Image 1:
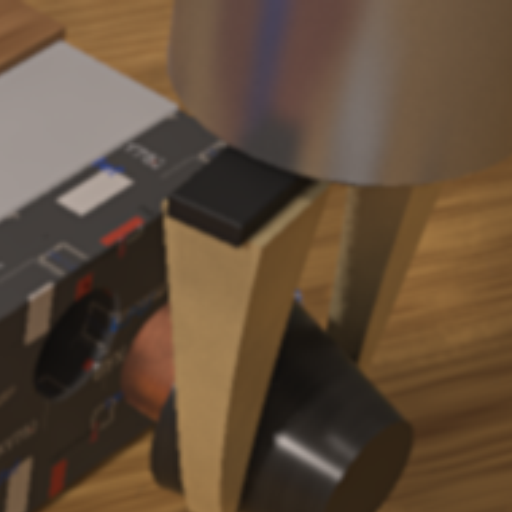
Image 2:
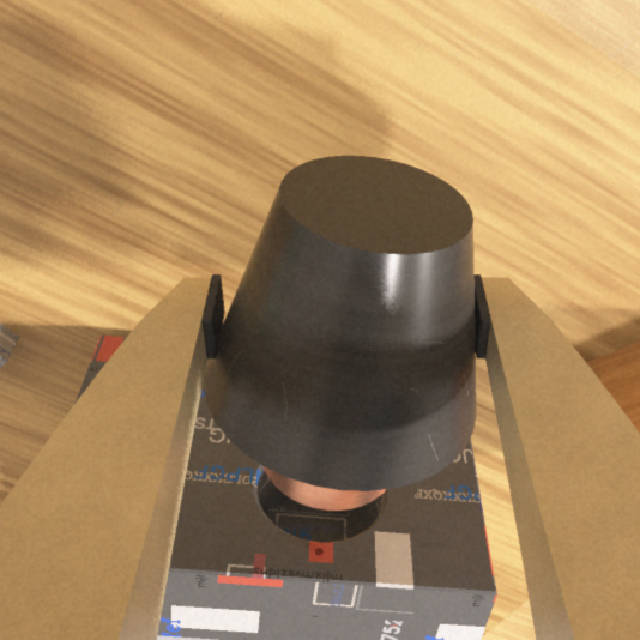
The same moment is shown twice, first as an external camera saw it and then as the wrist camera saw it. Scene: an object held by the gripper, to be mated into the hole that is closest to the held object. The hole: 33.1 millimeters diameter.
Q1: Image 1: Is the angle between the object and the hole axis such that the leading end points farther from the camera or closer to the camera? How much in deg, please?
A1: 1° farther
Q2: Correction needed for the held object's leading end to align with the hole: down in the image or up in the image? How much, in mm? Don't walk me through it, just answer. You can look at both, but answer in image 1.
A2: 10 mm down
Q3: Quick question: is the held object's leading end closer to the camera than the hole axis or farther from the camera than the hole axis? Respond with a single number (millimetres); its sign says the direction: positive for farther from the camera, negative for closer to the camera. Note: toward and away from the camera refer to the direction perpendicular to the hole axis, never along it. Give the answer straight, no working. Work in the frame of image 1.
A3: -10
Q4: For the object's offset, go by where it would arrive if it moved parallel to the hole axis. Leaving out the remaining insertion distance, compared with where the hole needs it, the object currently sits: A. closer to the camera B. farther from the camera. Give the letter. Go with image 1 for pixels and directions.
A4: A
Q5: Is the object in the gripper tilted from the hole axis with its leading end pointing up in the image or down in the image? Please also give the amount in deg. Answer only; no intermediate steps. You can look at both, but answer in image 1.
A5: 1° up
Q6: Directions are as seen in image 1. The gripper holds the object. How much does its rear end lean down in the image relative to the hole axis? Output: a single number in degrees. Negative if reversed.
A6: 1
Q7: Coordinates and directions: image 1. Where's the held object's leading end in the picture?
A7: x=159, y=349
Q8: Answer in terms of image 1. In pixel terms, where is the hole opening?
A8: x=77, y=345
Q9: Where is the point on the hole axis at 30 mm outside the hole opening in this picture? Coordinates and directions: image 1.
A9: x=163, y=400
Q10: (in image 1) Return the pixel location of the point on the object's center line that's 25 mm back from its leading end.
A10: x=234, y=397
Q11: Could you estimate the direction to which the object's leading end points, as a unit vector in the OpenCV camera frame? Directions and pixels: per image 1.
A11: [-0.69, -0.56, 0.46]
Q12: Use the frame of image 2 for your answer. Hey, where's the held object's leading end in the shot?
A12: x=328, y=459
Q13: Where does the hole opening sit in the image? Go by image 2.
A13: x=321, y=487
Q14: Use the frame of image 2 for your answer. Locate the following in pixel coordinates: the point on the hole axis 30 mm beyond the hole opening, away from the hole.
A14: x=333, y=402
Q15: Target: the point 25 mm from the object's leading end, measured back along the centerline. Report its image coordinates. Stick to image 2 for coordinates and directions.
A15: x=343, y=376
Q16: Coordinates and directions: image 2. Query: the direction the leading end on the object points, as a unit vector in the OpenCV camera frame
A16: [-0.14, 0.79, 0.59]
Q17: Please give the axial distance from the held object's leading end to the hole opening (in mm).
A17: 26
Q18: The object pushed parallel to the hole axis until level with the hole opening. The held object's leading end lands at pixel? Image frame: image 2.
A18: x=317, y=531
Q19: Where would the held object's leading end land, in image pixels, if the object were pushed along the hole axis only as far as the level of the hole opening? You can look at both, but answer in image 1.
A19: x=84, y=302
